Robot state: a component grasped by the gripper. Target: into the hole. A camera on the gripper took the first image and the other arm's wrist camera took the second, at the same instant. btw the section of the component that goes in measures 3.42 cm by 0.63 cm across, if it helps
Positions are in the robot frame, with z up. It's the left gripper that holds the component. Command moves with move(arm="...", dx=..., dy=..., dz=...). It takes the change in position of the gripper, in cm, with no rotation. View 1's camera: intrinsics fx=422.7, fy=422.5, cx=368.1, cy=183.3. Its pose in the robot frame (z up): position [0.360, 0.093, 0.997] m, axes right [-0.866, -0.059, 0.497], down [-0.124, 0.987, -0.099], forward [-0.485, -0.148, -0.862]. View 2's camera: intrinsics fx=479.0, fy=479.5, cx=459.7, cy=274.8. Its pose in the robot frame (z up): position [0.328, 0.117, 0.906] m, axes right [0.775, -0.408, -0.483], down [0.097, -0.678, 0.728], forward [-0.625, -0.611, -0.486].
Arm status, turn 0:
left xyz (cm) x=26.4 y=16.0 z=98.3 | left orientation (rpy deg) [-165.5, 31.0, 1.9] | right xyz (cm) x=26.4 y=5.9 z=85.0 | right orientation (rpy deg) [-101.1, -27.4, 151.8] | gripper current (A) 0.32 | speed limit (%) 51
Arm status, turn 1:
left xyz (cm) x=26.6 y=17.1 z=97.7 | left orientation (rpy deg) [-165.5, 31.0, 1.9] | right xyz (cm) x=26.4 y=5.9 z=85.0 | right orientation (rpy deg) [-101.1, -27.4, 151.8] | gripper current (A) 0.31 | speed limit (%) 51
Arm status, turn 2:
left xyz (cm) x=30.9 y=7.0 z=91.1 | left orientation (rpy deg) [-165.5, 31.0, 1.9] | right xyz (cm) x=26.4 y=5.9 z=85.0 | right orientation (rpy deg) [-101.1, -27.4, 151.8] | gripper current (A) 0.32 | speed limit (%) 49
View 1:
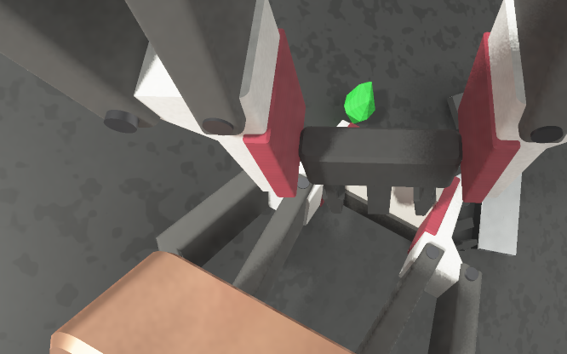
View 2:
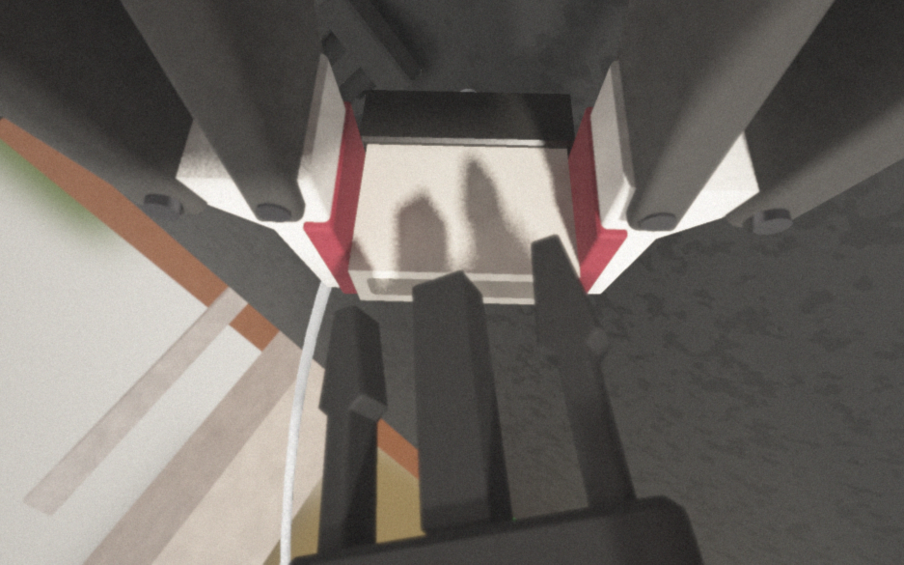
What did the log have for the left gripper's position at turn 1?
x=26.6 y=17.1 z=97.7

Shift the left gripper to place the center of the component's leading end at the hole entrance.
move(arm="left", dx=-1.5, dy=-1.8, dz=-1.4)
